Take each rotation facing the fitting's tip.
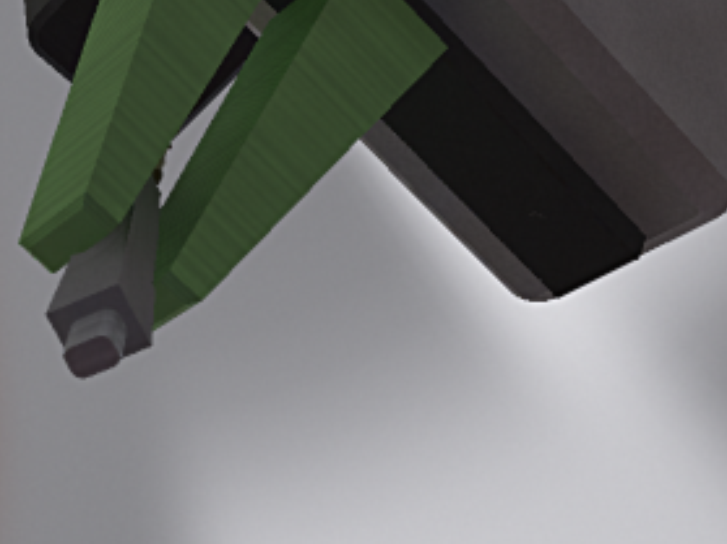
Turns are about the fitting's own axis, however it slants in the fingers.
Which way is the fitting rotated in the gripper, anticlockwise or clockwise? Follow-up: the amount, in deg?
Clockwise, 19°
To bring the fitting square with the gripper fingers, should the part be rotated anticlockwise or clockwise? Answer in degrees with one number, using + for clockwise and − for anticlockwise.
-19
